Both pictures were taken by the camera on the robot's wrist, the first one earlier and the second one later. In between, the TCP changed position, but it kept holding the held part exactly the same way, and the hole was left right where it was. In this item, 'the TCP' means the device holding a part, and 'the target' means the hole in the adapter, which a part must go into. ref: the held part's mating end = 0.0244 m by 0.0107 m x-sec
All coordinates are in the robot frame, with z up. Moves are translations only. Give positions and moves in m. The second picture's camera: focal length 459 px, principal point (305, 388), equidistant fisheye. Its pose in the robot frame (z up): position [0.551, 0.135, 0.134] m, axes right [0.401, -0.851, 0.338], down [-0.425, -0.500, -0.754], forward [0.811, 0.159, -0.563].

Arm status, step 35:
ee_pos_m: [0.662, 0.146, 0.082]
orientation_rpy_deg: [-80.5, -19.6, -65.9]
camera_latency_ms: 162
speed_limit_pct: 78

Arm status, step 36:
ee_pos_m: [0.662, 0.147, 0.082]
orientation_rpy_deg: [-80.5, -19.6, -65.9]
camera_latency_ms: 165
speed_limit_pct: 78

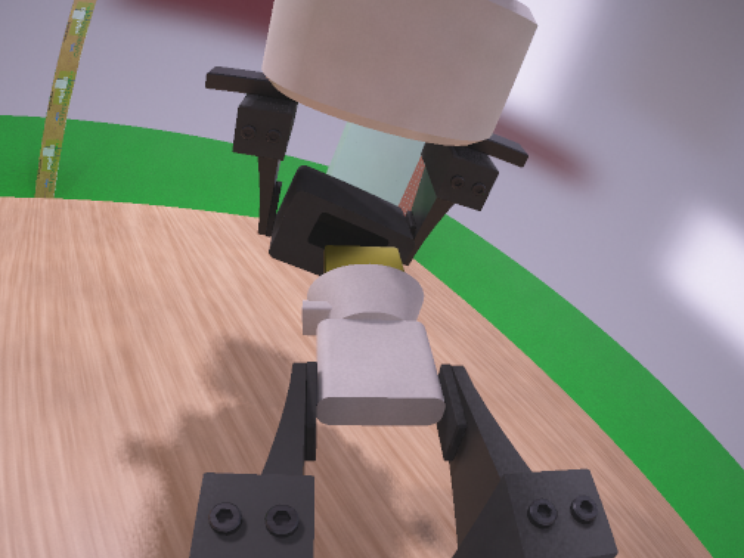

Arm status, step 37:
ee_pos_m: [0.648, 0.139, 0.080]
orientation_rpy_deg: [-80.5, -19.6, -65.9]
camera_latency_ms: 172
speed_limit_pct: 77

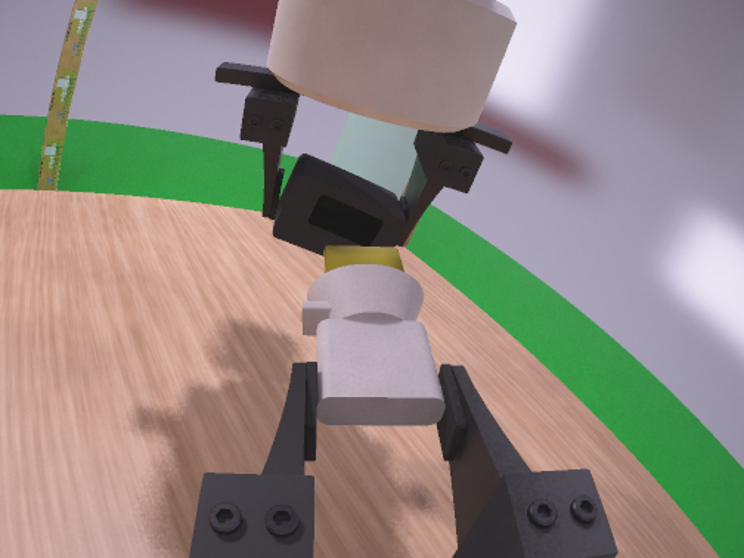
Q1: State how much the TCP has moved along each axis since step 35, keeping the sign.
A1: [-0.014, -0.007, -0.002]
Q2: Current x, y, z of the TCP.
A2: [0.648, 0.139, 0.080]
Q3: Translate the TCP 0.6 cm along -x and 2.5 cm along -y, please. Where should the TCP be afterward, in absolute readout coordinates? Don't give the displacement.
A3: [0.642, 0.114, 0.080]
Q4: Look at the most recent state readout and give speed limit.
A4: 77%
